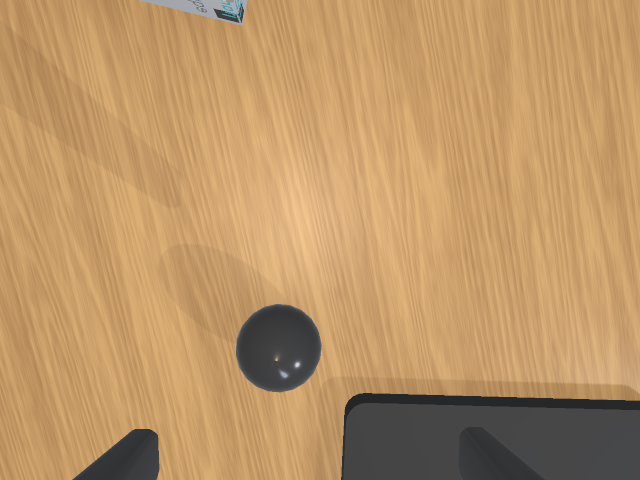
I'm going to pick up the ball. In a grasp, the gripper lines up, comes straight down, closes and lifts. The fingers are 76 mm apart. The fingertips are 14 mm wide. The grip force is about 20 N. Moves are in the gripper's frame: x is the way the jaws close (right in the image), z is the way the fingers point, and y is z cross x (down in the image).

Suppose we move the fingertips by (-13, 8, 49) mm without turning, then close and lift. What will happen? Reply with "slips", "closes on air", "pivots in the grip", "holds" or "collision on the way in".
slips

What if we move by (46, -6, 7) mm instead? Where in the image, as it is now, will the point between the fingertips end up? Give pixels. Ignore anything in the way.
(480, 414)

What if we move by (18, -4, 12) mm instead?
(374, 410)
